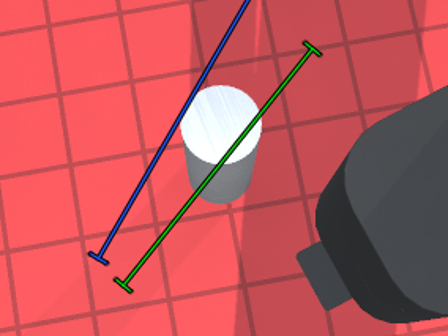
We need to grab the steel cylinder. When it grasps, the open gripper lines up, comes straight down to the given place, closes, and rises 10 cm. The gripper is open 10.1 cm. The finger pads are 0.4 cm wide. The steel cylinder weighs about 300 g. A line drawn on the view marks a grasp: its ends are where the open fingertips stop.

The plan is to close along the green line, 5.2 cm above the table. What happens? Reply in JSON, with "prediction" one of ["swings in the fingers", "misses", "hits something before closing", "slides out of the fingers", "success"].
{"prediction": "success"}
